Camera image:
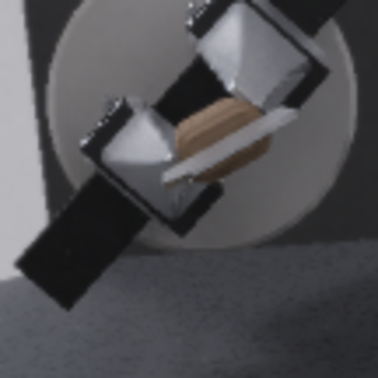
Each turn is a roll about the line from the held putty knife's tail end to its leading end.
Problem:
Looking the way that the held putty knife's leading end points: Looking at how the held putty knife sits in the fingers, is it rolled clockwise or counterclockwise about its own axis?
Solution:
counterclockwise
